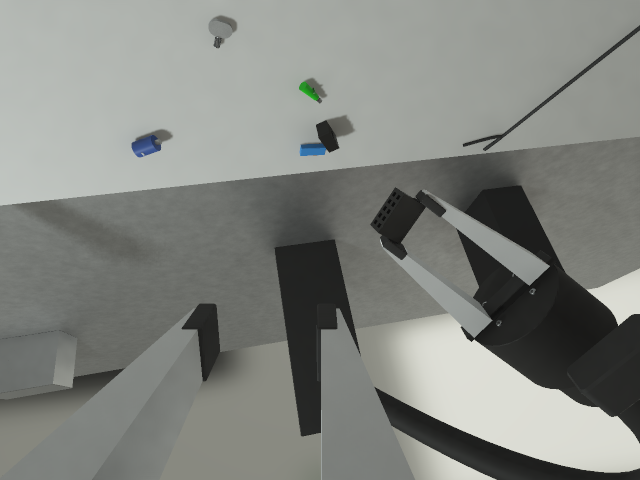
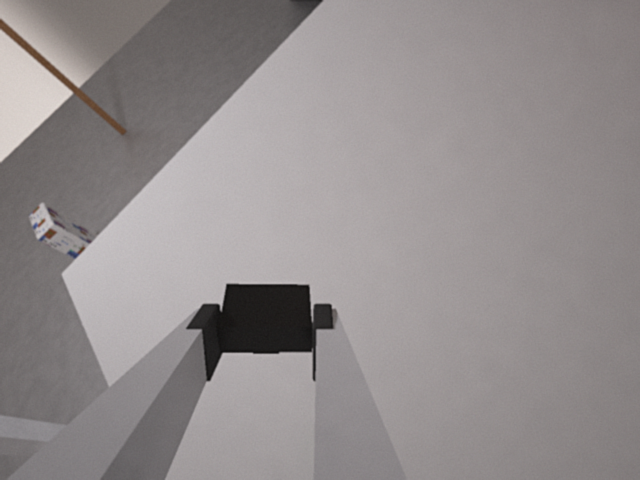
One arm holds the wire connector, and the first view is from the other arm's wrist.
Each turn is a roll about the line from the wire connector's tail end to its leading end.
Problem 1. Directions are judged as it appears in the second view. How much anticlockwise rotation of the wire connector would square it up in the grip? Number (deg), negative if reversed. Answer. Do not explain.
5

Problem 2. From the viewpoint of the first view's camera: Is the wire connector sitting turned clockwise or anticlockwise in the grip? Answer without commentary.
Anticlockwise
